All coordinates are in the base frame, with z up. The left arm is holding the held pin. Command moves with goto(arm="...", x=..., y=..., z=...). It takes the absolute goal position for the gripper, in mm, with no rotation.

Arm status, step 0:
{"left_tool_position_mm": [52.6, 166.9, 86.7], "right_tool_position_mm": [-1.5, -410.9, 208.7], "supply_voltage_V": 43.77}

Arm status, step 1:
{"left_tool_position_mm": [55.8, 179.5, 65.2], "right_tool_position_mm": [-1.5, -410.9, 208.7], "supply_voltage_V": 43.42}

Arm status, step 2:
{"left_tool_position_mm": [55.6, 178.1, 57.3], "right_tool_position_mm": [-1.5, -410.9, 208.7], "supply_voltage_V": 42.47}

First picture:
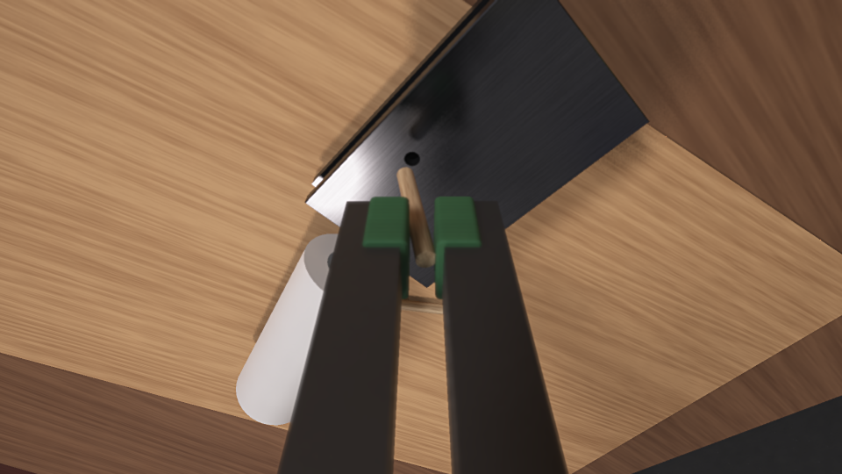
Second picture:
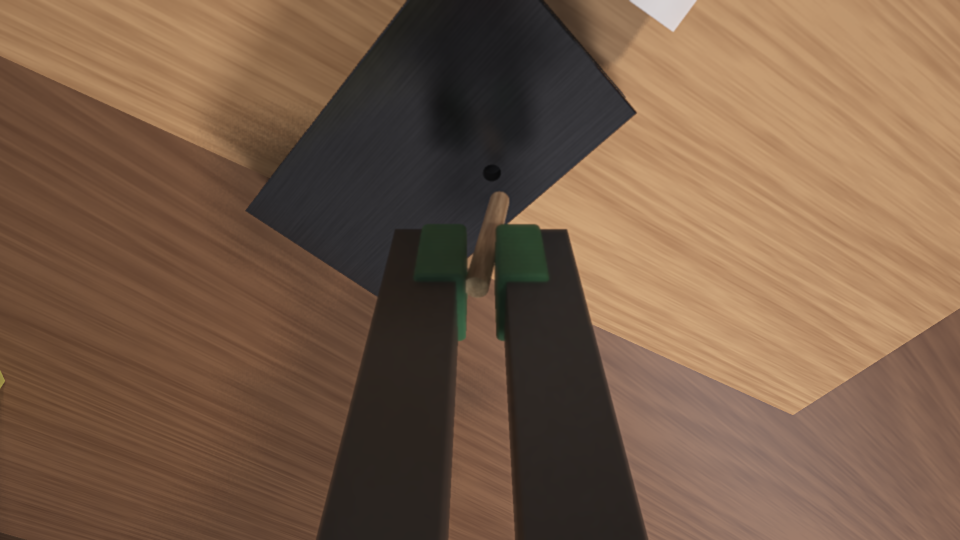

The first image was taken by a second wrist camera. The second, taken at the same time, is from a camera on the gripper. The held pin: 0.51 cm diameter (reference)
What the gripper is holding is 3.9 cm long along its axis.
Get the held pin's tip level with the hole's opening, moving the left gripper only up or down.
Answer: goto(arm="left", x=55.6, y=178.1, z=44.1)

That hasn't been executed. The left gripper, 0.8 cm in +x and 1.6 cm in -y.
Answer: goto(arm="left", x=63.6, y=162.1, z=57.3)
